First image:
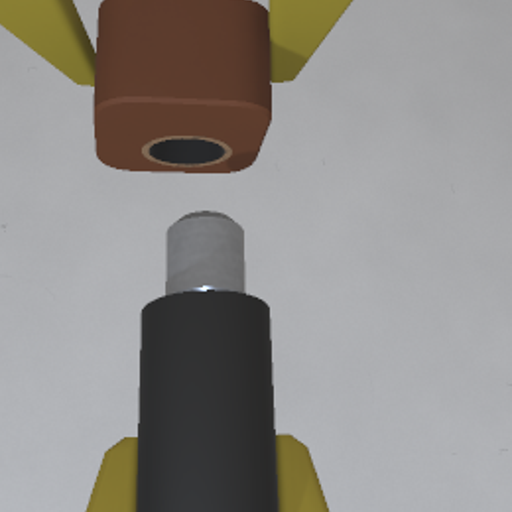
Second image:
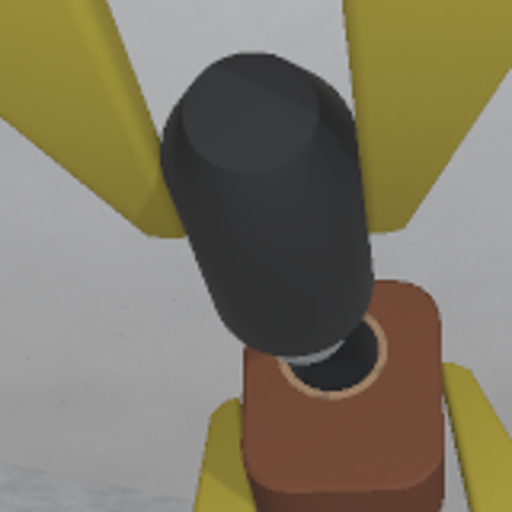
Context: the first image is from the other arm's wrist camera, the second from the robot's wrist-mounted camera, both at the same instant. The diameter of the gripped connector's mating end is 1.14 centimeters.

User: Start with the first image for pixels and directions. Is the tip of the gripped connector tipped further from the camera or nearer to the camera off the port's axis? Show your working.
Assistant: If it were straight, the gripped connector would be seen about 74° from end-on
It's seen about 65° from end-on
Its back end leans 74 - 65 = 9° nearer to the camera, so its tip points further from the camera
Answer: Further

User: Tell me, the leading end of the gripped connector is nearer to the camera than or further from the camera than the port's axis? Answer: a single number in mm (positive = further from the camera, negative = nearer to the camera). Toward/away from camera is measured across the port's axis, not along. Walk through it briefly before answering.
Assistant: The first image: tip at (205, 222), port at (186, 151)
The second image: tip at (303, 324), port at (332, 350)
Let g be the gap along the axis, d the offset away from the first image's camera, and s the offset to the right in the first image
s ≈ 2.9 mm
In the first image it looks 10.5 mm out along the axis: 0.94 g + 0.35 d = 10.5
In the second image it looks 3.6 mm out along the axis: 0.47 g + 0.88 d + 0.05 s = 3.6
Solving: g = 12.1 mm, d = -2.5 mm
Answer: -2.5

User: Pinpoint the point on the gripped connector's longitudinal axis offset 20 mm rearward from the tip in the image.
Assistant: (206, 354)

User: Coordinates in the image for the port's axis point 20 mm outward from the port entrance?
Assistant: (185, 278)

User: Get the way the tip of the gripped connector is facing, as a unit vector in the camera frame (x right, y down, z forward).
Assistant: [-0.06, -0.87, 0.49]

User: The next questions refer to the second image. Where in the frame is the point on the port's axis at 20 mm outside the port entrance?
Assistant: (321, 270)

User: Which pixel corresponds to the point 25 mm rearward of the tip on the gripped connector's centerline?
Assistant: (283, 241)

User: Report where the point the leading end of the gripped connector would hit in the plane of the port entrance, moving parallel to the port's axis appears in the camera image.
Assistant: (311, 370)

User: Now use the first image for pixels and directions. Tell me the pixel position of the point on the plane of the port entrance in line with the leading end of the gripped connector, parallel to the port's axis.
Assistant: (205, 146)

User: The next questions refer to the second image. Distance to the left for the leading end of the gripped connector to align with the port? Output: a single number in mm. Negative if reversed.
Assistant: -3.0

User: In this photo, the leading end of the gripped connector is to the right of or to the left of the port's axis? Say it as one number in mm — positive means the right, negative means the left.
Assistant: -3.0

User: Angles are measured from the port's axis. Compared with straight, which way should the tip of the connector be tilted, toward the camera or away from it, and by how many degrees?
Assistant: Toward the camera, 9°

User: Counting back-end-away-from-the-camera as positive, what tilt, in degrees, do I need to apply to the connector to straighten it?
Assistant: 9 degrees

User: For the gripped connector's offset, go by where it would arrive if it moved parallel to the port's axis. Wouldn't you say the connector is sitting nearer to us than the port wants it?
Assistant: Yes

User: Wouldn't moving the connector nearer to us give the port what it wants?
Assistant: No
